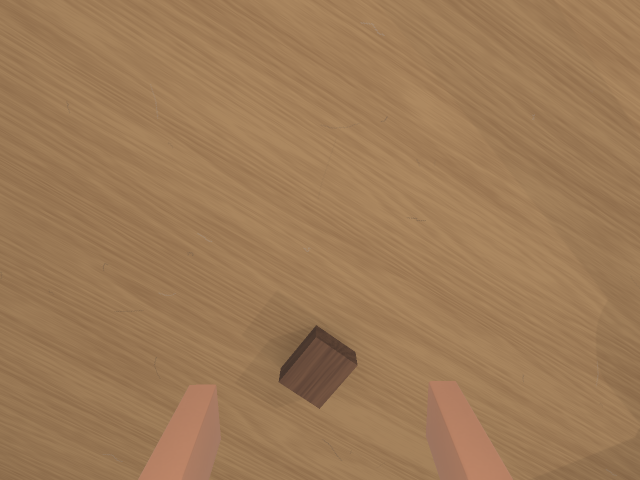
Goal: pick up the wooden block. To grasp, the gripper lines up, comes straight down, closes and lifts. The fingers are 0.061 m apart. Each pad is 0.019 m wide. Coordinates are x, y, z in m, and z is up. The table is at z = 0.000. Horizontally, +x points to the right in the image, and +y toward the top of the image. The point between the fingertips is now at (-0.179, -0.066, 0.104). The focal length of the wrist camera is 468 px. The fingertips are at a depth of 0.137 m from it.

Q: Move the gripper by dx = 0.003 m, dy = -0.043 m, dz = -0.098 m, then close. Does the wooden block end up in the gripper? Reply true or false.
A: true

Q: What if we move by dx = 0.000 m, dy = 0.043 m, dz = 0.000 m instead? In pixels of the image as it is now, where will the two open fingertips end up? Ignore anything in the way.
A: (209, 273) and (437, 270)

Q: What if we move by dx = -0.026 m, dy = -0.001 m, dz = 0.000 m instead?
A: (130, 416) and (338, 413)
